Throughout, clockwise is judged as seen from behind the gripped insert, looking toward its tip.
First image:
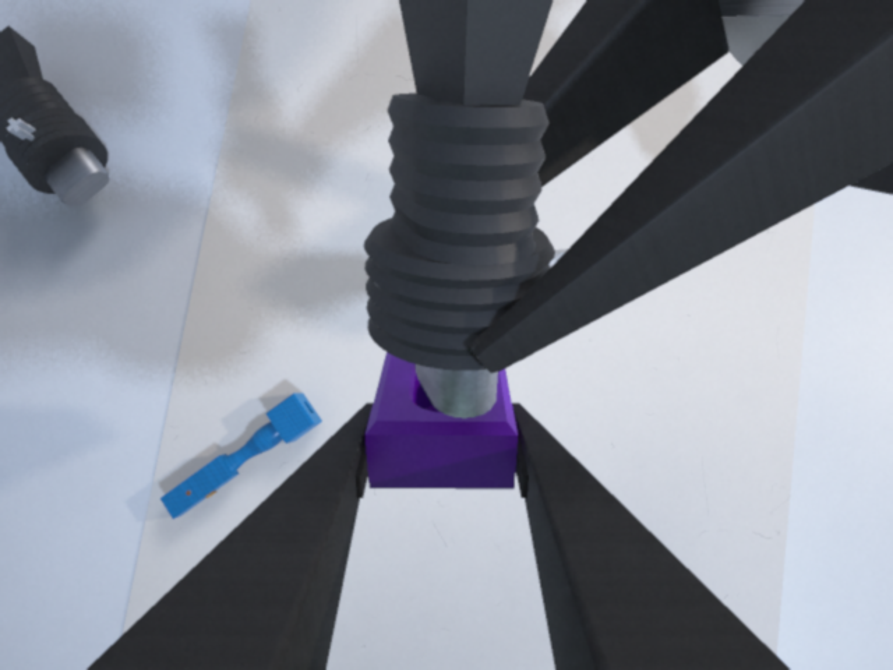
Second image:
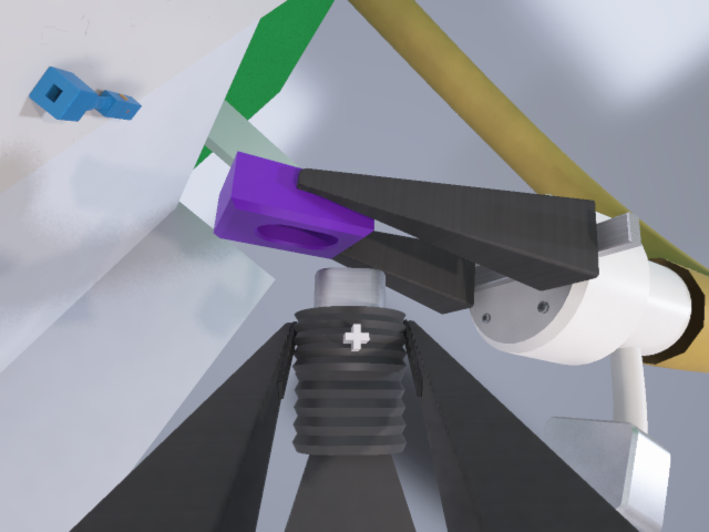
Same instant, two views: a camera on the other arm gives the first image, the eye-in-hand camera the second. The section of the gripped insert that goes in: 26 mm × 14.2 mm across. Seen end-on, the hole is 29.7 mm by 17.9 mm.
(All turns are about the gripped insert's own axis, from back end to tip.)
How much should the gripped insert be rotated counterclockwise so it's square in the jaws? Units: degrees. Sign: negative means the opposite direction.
5
